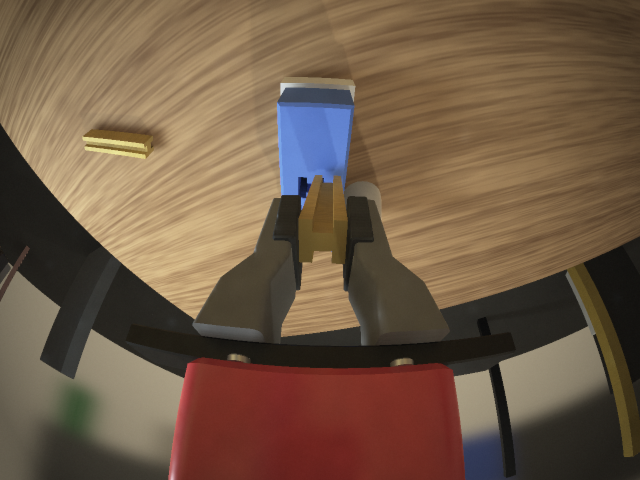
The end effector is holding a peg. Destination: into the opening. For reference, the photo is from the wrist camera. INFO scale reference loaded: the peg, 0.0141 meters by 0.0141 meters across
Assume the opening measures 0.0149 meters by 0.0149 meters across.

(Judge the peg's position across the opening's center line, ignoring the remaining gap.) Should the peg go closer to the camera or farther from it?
Farther
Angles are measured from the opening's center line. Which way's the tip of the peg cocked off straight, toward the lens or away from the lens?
Away
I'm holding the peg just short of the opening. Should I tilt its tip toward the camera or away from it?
Toward the camera.
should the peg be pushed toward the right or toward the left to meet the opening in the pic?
toward the left
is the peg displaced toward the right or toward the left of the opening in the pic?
toward the right
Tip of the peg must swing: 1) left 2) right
1
